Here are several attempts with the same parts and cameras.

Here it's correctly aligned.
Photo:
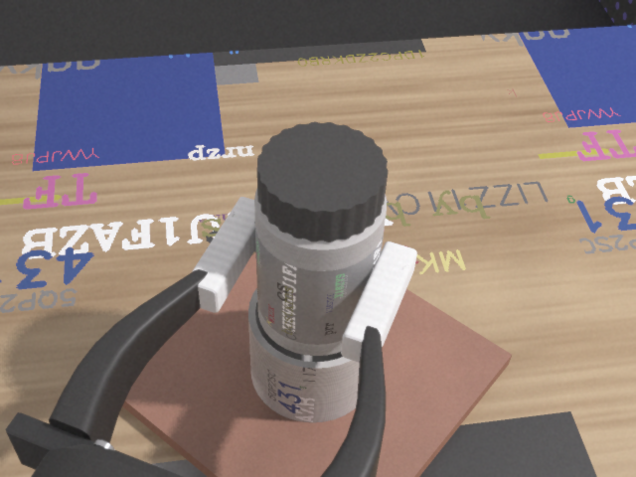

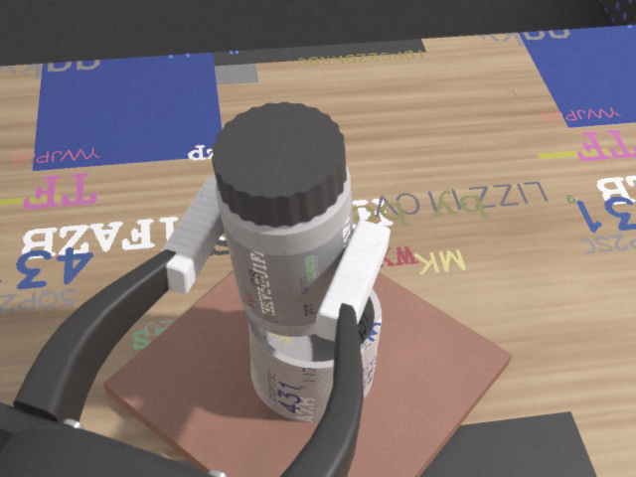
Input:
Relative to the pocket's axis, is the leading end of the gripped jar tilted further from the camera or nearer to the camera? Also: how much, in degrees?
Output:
3 degrees further

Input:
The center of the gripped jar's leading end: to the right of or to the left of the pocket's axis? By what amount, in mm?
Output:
6 mm left
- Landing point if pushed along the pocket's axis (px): x=297, y=304
